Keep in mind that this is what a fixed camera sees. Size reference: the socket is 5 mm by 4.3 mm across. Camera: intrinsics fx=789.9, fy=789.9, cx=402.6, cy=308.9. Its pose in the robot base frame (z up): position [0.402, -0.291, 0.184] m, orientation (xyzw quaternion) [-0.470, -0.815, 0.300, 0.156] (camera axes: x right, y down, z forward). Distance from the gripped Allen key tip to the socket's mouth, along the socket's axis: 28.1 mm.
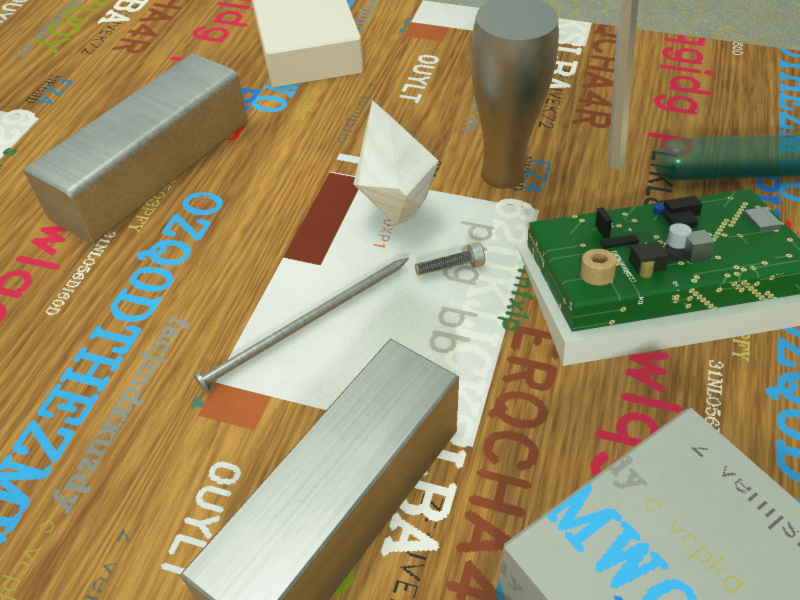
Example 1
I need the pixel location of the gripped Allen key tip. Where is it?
(616, 165)

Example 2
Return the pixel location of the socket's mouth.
(599, 257)

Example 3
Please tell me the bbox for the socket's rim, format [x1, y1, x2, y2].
[590, 252, 608, 262]

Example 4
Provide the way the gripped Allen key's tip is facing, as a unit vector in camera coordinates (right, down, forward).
[0.13, 0.68, 0.73]

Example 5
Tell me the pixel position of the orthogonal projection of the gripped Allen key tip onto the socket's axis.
(610, 168)

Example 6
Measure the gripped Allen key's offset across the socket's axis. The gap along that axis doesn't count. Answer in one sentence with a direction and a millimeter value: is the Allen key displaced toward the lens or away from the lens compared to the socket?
It is displaced 2 mm away from the lens.

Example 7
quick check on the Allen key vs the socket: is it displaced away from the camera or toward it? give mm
away from the camera, 2 mm

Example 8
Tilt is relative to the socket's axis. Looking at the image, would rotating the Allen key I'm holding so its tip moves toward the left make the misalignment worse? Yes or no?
No

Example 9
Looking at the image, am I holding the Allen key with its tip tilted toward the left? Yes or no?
No

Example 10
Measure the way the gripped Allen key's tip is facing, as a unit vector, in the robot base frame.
[0.00, 0.12, -0.99]

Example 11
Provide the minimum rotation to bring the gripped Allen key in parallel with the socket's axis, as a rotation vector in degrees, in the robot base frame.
[0, -8, -1]

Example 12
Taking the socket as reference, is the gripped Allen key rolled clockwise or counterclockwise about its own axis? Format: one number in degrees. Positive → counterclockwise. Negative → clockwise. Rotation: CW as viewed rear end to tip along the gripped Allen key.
-5

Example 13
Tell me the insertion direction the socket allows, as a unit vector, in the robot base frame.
[0.14, 0.12, -0.98]

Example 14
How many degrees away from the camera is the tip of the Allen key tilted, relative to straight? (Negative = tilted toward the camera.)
8°

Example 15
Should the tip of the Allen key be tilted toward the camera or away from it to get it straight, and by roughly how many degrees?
Toward the camera, 8°

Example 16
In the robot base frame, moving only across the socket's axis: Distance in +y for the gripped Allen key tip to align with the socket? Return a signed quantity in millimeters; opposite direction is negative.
-1
